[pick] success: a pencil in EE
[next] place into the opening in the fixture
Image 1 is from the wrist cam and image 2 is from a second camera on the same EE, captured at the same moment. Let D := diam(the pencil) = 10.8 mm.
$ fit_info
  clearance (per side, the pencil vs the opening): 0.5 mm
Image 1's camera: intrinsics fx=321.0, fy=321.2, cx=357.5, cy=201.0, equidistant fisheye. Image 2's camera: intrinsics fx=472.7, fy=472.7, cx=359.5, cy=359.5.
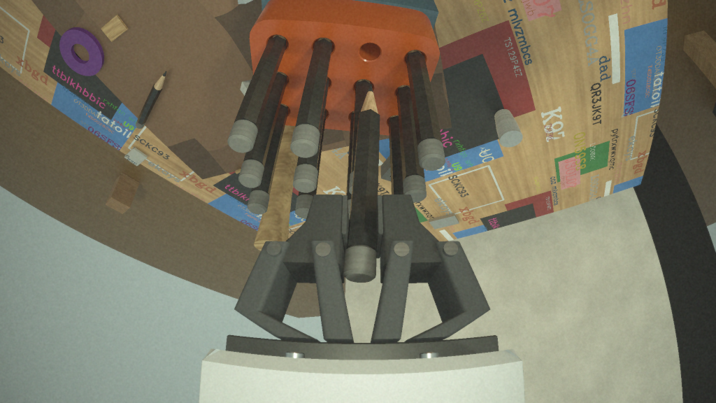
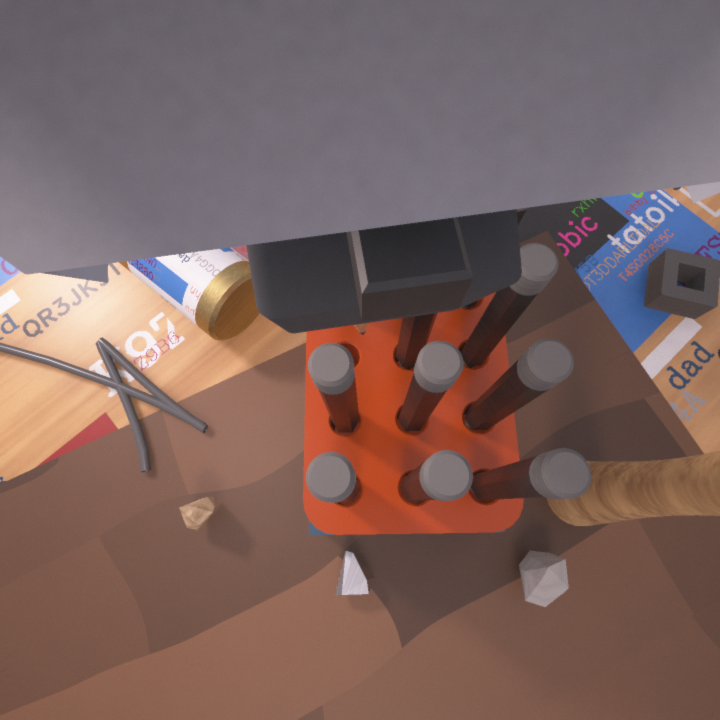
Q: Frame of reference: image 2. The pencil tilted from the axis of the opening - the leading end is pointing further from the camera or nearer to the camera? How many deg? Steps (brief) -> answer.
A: If it were straight, the pencil would be seen about 20° from end-on
It's seen about 18° from end-on
Its tail end leans 20 - 18 = 2° nearer to the camera, so its leading end points further from the camera
Final answer: 2° further
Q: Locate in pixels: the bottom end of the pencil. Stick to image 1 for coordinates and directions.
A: (370, 86)
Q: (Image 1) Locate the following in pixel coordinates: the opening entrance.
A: (369, 52)
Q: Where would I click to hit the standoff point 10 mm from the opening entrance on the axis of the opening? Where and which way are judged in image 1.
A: (370, 62)
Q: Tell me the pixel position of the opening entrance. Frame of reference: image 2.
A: (345, 356)
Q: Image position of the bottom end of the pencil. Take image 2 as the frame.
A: (362, 333)
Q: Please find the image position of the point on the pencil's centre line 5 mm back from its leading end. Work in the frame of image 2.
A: (362, 329)
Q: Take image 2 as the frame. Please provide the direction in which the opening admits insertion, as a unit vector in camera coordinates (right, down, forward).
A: [0.02, 0.30, 0.96]
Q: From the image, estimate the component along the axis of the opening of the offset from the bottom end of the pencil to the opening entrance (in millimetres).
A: 21.9
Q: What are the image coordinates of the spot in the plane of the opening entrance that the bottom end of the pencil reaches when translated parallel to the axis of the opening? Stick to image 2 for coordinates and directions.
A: (363, 352)
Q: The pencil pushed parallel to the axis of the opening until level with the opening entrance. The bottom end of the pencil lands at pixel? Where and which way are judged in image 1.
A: (370, 63)
